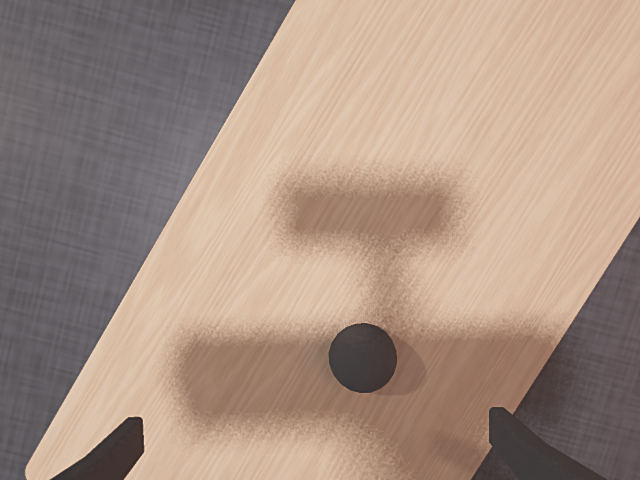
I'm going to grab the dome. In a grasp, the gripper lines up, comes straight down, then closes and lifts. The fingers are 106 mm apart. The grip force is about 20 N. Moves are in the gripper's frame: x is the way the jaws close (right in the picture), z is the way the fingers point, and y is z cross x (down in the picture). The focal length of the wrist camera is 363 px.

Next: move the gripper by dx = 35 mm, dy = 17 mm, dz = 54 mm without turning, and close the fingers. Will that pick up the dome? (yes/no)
no

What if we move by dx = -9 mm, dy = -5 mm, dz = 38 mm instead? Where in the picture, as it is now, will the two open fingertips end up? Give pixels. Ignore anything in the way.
[163, 368] and [422, 362]

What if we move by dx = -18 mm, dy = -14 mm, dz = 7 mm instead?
[96, 383] and [425, 375]

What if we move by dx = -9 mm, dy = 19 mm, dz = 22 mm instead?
[149, 449] and [434, 441]

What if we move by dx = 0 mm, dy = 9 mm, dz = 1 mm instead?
[146, 462] and [487, 453]
